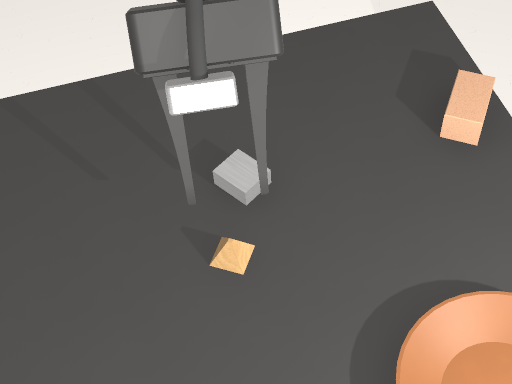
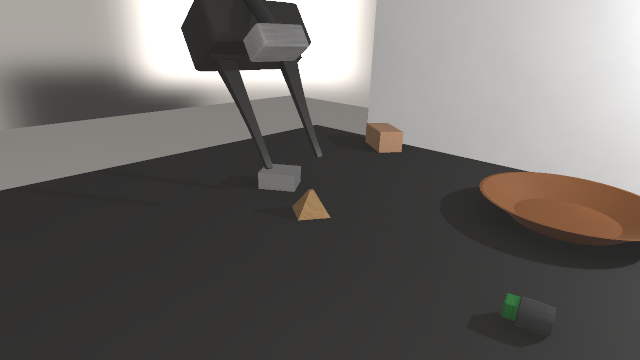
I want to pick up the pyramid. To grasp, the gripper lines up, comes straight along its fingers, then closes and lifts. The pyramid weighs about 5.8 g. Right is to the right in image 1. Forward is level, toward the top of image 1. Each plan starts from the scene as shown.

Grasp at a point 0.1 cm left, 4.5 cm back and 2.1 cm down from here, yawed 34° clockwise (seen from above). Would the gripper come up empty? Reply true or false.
true

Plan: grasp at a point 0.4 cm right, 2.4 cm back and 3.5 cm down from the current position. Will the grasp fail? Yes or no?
Yes

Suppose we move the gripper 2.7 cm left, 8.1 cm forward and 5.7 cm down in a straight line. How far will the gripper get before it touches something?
About 4.2 cm
